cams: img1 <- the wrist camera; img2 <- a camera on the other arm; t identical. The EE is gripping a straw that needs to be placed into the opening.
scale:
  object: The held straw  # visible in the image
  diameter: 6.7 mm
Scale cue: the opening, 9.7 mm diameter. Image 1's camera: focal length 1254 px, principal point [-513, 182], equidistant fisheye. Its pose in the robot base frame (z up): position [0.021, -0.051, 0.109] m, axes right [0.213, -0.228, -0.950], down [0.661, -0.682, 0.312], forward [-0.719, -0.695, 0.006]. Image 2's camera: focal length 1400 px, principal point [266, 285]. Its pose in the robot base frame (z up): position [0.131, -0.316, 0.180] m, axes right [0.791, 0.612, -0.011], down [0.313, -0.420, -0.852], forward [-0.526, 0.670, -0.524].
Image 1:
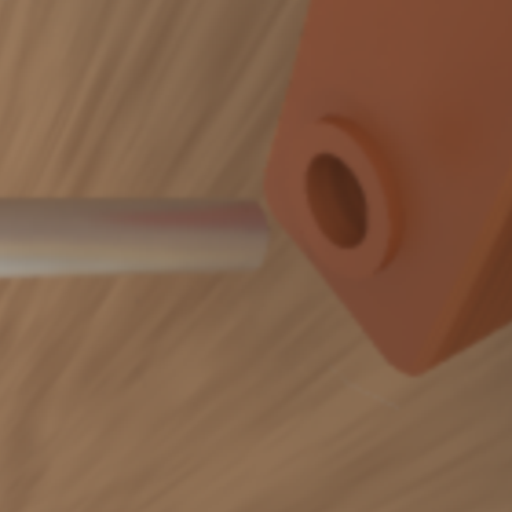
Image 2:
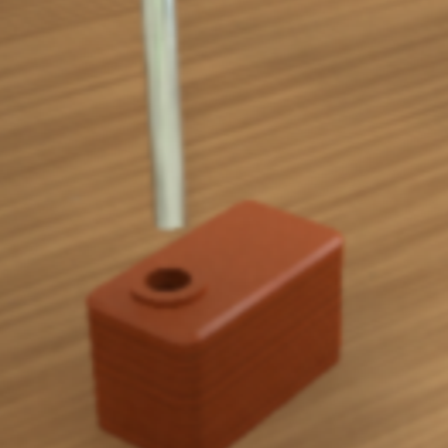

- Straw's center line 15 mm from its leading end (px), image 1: [110, 236]
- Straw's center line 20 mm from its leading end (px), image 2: [165, 124]
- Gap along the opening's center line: 12.0 mm
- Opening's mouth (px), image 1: [335, 201]
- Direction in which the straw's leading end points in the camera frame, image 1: [1.00, 0.01, 0.00]
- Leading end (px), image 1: [247, 235]
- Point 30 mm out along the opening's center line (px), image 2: [160, 145]
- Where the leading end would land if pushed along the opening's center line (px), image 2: [173, 277]
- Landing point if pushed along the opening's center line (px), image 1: [341, 193]
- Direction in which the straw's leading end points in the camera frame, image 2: [0.04, 0.97, 0.23]
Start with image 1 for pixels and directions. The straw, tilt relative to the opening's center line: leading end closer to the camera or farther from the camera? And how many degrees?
5 degrees farther
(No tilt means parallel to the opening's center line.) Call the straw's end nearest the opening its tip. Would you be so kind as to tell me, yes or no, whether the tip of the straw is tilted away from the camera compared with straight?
Yes
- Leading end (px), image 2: [170, 225]
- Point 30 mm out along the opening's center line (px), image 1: [83, 310]
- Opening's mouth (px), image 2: [167, 279]
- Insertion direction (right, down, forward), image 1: [0.95, -0.31, -0.01]
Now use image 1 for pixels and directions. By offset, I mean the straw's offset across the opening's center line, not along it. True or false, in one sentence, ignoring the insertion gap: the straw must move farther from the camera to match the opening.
True, it must move farther from the camera.
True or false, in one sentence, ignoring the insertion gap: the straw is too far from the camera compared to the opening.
False, it is not too far from the camera.
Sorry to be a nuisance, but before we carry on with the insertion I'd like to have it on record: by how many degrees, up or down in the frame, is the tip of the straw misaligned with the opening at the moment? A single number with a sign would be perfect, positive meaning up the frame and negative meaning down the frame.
-18°
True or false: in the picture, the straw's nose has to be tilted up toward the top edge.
True
